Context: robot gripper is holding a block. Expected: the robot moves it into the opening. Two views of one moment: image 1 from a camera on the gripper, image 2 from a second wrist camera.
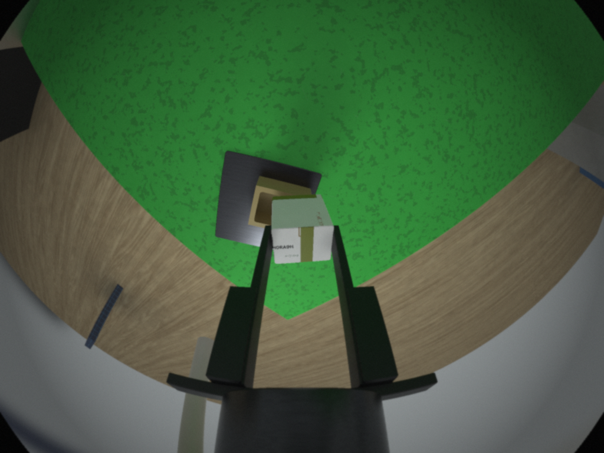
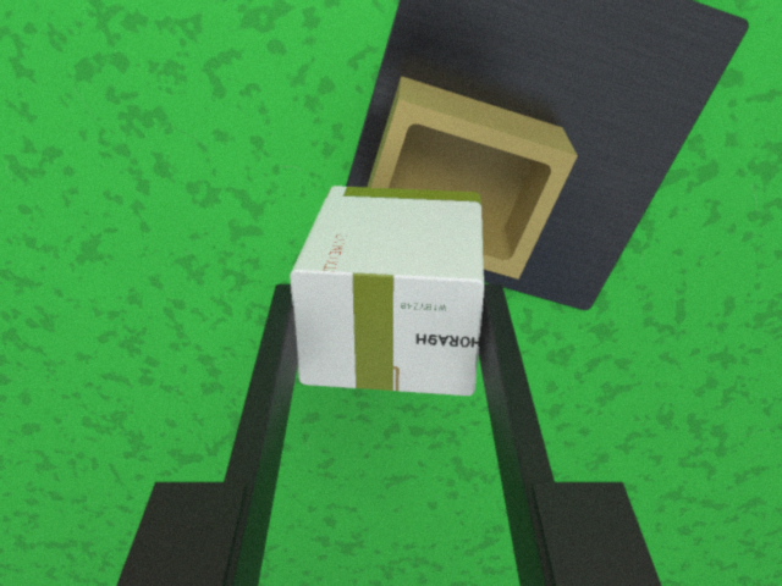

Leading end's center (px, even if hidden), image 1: [297, 211]
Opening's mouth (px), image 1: [279, 212]
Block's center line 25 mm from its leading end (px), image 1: [299, 225]
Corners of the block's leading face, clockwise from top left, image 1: [272, 196], [320, 194], [319, 224], [274, 227]
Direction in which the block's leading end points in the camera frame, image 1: [-0.10, -0.56, 0.82]
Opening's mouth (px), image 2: [462, 195]
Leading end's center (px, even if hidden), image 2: [403, 240]
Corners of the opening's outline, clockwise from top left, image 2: [410, 121], [554, 166], [509, 262], [376, 223]
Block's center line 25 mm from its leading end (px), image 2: [396, 279]
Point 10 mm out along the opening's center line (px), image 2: [464, 208]
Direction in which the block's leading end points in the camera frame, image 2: [0.10, -0.51, 0.85]
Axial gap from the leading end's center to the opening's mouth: 15.0 mm
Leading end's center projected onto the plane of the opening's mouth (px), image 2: [405, 219]
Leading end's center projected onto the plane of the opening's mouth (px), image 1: [296, 204]
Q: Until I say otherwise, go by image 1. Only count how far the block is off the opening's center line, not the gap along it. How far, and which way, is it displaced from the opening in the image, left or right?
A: 18.5 mm right
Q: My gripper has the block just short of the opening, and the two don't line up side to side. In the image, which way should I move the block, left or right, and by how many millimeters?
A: Left, 18.5 mm
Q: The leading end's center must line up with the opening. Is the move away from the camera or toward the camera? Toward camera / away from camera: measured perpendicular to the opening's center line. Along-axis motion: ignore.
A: Away
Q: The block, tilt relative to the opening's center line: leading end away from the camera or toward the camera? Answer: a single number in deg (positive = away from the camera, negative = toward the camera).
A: -1
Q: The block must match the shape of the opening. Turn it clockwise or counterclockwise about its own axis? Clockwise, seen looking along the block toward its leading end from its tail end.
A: Clockwise
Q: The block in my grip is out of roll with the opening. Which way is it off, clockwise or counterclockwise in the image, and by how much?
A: Counterclockwise, by 17°.
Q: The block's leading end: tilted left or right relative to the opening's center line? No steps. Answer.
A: Left
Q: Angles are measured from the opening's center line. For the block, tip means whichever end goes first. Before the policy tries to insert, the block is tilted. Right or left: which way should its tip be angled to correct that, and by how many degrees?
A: Right, 3 degrees
